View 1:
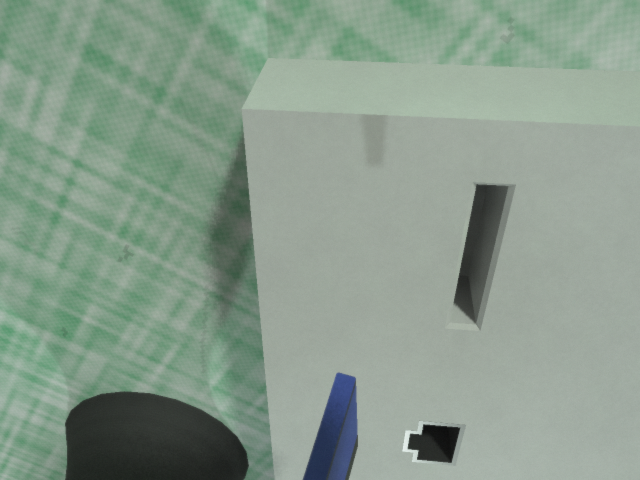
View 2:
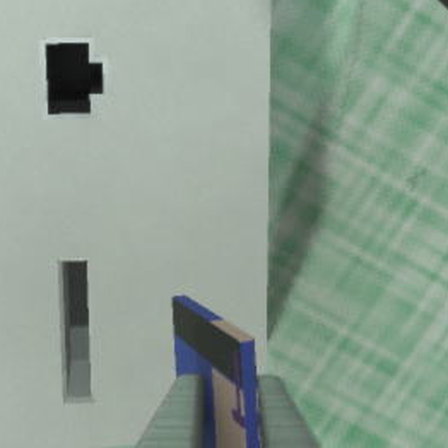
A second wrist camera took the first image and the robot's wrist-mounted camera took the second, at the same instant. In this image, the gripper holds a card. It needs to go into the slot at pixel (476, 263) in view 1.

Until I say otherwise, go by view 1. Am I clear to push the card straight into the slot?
Not yet. Tilt the card's rear end 14° to the right and 16° nearer to the camera, pivoting on its leading end. Move the card 18 mm to the right and 3 mm nearer to the camera. Then push it straight in.
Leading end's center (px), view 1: x=349, y=412
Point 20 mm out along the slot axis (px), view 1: x=496, y=370
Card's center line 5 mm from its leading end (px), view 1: x=337, y=453
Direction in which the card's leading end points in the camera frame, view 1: [0.31, -0.78, 0.54]
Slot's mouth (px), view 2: x=76, y=332
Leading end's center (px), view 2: x=182, y=377
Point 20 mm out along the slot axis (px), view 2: x=70, y=399
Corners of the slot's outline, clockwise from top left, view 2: x=61, y=263, x=86, y=262, x=91, y=399, x=67, y=400
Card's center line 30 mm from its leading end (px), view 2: x=247, y=438
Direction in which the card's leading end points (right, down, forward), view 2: [-0.29, 0.09, 0.95]
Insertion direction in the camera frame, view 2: [-0.09, -0.22, 0.97]
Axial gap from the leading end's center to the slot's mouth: 24 mm
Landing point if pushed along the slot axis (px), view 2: x=174, y=300
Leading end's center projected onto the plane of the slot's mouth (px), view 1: x=359, y=283

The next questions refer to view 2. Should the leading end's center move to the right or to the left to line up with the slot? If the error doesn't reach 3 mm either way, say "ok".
Left

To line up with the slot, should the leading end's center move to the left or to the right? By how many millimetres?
Left, 17 mm
